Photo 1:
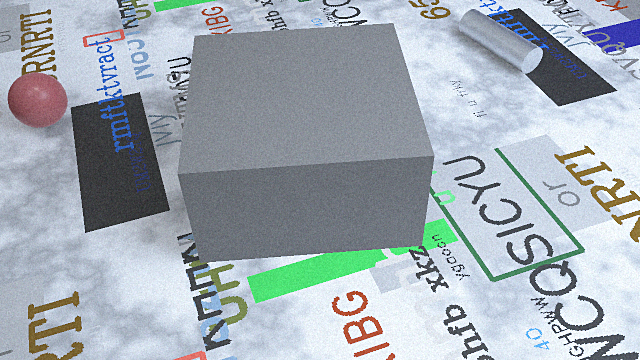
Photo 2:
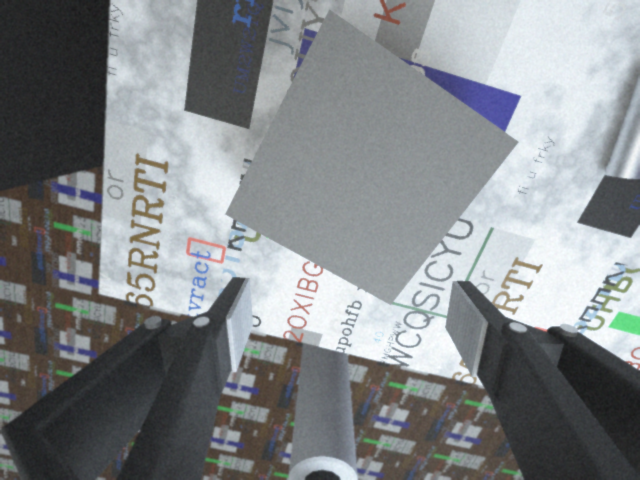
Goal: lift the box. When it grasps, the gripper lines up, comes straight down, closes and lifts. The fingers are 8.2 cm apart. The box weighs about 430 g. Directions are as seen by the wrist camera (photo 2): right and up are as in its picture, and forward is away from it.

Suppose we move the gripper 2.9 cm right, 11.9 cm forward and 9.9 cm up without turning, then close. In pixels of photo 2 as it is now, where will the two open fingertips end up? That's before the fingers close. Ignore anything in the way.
[320, 145] and [426, 146]

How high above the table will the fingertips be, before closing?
4.3 cm

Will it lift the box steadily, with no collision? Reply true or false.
false

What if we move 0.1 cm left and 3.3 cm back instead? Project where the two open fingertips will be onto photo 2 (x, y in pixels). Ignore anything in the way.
[227, 320] and [486, 324]

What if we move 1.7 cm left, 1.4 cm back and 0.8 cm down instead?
[198, 327] and [416, 332]
